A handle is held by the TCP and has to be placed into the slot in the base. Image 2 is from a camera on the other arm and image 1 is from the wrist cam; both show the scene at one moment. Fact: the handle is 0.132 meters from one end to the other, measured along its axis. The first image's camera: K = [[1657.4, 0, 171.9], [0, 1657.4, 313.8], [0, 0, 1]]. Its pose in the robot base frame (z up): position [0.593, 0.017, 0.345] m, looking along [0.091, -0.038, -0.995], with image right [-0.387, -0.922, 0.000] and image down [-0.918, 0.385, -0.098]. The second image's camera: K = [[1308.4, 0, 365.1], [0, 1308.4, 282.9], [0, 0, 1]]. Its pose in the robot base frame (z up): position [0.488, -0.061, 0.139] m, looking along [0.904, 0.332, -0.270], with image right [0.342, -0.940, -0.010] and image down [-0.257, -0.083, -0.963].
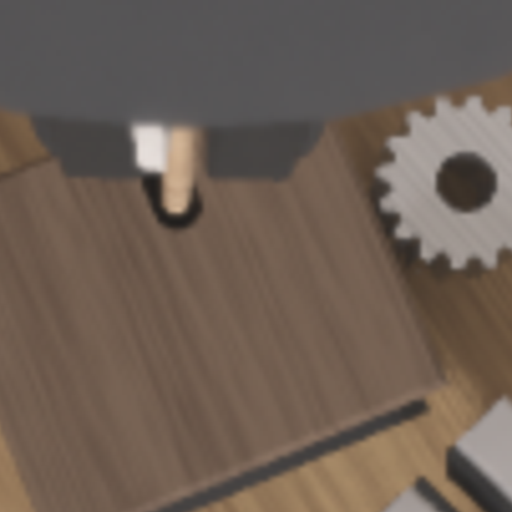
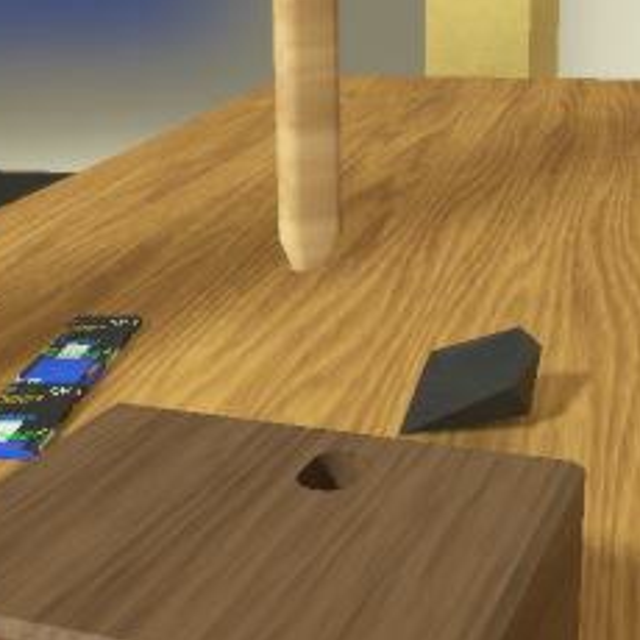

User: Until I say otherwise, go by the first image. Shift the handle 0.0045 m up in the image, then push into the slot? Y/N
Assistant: No. Twist the handle 34° counterclockwise, as seen from its back end. Then make that move, and slide it straight in.

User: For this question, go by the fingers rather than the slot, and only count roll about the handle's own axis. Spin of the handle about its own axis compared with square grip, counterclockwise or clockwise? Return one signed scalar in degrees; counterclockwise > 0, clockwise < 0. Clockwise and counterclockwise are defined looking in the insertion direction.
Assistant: -10
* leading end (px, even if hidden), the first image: [178, 189]
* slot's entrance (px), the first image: [171, 193]
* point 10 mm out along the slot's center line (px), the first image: [171, 182]
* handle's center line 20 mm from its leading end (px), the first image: [179, 164]
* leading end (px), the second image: [311, 266]
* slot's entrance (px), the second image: [334, 470]
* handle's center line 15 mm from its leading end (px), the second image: [309, 146]
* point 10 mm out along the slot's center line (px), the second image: [333, 399]
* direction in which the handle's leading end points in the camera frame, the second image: [0.01, 0.96, 0.27]
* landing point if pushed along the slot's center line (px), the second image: [316, 483]
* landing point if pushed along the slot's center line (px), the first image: [178, 219]

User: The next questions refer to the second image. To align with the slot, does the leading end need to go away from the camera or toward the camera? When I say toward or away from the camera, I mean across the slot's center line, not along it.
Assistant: away

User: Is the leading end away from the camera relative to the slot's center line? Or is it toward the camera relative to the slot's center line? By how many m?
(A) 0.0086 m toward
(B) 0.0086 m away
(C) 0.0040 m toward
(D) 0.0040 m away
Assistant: C
